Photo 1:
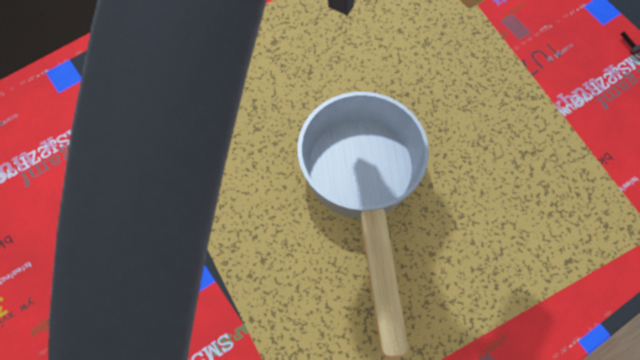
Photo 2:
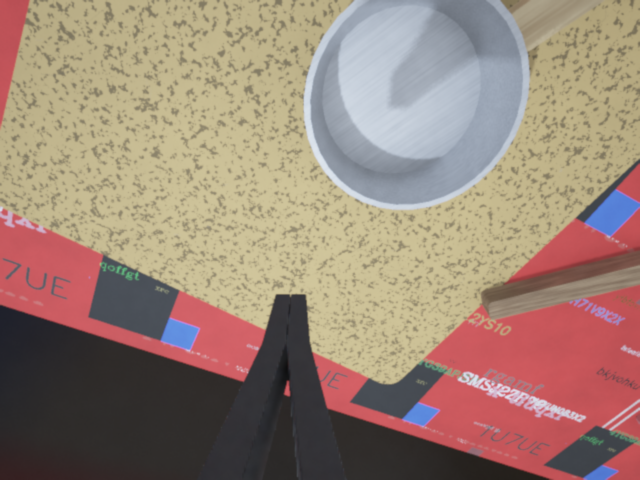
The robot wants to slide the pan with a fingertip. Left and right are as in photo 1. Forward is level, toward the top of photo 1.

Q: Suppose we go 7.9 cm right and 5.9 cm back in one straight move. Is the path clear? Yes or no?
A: Yes
